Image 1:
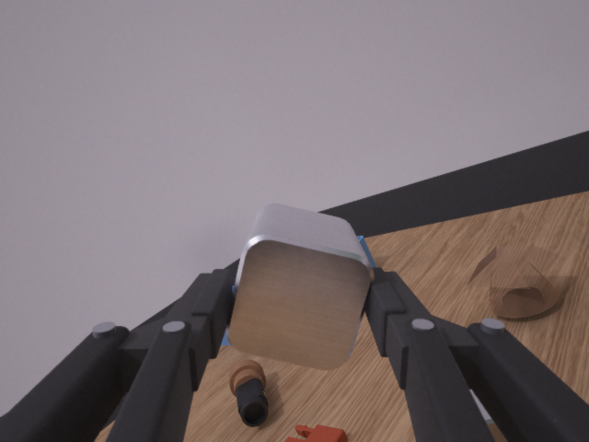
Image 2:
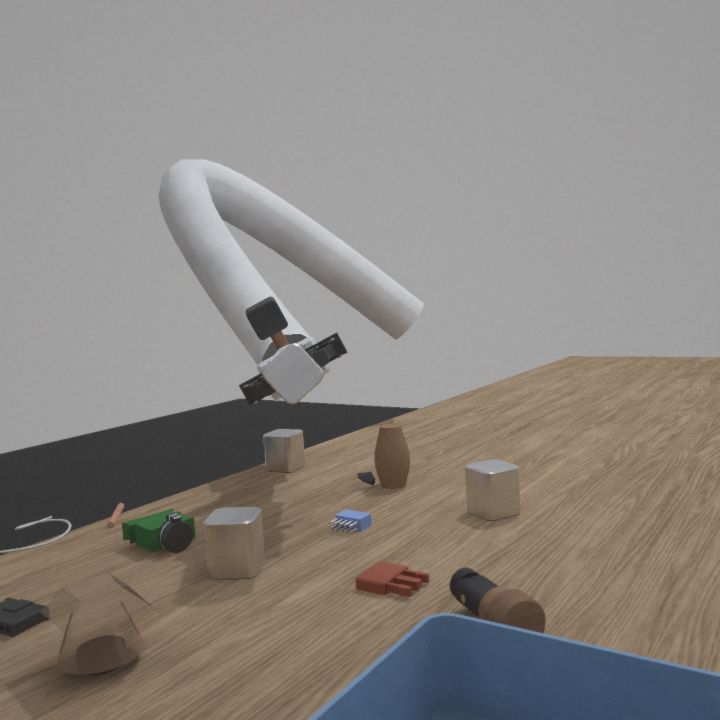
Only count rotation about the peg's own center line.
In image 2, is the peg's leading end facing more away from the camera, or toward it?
toward

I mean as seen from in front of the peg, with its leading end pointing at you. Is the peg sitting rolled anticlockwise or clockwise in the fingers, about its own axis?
anticlockwise

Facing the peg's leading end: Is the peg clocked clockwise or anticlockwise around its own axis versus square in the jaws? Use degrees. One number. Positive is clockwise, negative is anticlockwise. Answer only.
-14

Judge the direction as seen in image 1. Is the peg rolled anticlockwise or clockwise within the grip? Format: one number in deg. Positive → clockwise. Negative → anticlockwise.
14

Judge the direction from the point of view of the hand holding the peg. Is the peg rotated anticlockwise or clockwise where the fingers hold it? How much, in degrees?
clockwise, 14 deg
